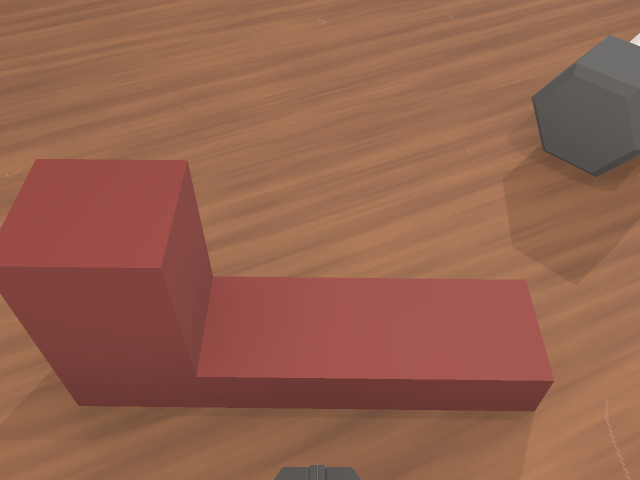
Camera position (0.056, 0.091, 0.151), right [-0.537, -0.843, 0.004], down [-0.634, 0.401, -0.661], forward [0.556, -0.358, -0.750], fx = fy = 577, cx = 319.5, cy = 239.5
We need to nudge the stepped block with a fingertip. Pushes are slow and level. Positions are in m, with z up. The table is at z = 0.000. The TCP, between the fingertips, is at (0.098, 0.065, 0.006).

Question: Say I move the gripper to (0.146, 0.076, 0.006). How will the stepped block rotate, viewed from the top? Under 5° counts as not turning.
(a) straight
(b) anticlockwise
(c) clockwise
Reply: c

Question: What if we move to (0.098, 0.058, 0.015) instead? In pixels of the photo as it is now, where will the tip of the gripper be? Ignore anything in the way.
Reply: (340, 452)

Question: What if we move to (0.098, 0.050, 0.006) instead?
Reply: (365, 448)

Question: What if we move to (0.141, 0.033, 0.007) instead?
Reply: (331, 299)
